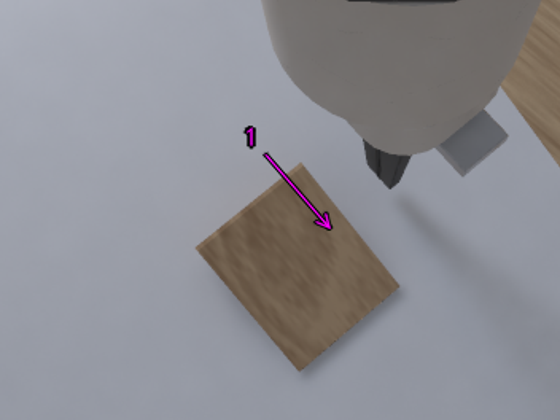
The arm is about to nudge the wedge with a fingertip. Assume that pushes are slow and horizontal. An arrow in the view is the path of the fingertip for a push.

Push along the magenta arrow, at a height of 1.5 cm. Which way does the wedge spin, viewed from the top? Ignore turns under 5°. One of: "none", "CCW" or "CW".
CW
